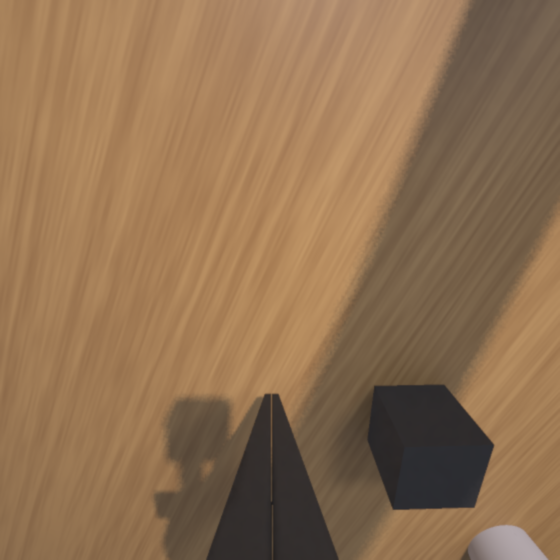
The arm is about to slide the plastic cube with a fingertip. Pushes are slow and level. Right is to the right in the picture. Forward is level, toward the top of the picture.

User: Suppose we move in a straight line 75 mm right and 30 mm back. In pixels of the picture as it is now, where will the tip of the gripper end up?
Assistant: (398, 436)

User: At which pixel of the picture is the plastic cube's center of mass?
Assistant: (420, 442)

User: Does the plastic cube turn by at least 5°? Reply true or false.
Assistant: false
